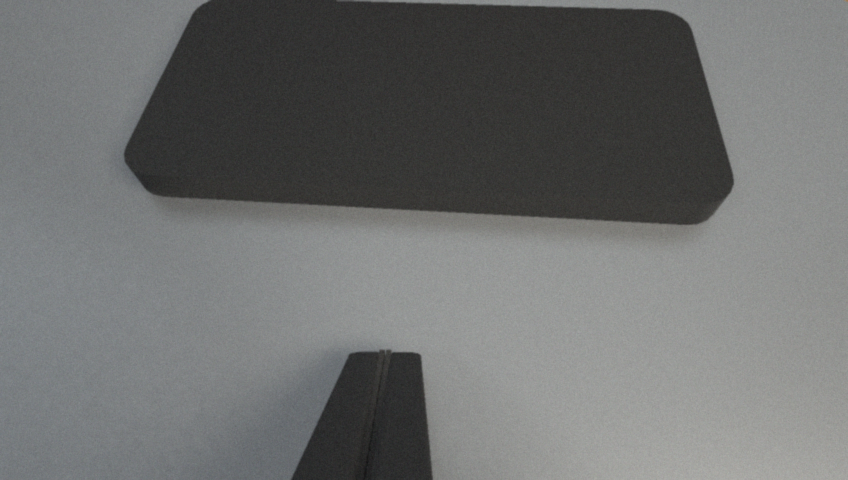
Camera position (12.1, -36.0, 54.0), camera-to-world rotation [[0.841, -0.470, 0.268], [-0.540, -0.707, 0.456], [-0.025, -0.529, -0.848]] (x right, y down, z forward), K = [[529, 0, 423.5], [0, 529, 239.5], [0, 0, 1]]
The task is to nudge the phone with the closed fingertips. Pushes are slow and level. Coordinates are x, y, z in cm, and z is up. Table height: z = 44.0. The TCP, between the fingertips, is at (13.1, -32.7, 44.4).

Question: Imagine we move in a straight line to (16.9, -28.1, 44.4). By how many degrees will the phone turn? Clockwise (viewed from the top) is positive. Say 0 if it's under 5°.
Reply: 0

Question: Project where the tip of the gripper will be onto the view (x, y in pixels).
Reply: (420, 128)
